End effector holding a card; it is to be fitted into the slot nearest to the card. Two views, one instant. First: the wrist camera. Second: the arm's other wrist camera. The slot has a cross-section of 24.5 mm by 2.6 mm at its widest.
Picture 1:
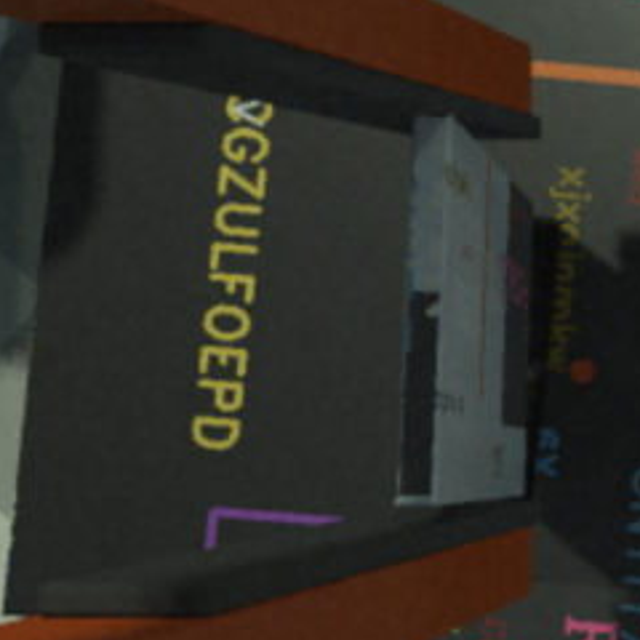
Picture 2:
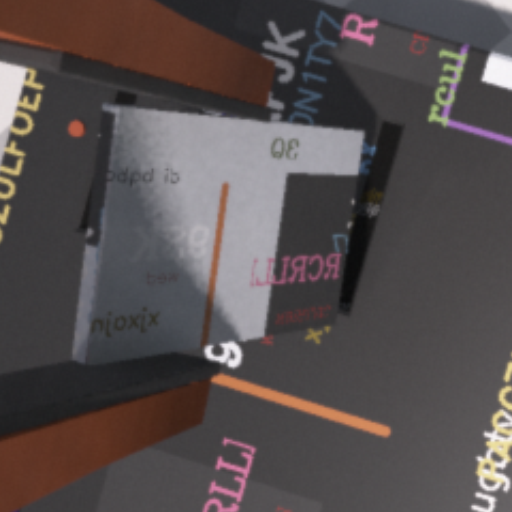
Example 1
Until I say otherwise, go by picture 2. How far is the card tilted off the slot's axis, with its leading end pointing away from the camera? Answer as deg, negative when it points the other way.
-16

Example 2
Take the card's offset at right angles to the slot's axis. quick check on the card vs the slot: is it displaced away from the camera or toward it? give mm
away from the camera, 0.8 mm

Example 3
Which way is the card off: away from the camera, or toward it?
away

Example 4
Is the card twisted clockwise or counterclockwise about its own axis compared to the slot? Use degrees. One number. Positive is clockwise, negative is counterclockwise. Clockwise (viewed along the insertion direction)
-5

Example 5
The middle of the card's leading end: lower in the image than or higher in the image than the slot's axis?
Lower

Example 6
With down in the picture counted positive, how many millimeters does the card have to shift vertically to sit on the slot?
-1.5 mm

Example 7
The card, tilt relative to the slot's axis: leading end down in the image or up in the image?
Up

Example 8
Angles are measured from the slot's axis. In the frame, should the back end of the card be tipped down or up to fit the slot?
up

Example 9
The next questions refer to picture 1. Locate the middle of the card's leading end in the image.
[514, 347]

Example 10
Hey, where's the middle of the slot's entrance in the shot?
[528, 366]

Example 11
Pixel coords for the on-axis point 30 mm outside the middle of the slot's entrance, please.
[313, 373]

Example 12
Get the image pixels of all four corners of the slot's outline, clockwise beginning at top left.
[526, 221], [558, 224], [529, 512], [497, 509]

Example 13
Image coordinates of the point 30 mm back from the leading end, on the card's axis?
[431, 310]

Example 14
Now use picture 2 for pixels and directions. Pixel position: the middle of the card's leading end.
[343, 227]

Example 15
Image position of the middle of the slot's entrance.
[364, 216]

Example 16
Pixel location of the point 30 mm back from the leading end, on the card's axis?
[114, 235]

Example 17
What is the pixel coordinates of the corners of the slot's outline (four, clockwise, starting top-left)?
[381, 119], [401, 125], [347, 312], [327, 306]

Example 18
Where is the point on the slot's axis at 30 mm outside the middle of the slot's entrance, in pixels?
[226, 211]

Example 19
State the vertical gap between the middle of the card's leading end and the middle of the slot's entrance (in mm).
3.8 mm

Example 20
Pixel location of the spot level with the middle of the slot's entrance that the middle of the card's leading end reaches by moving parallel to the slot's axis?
[357, 227]

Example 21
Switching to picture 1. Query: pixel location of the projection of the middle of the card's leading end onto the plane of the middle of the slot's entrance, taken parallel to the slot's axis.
[535, 347]

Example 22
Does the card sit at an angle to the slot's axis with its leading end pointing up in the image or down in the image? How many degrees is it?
Down, 4°
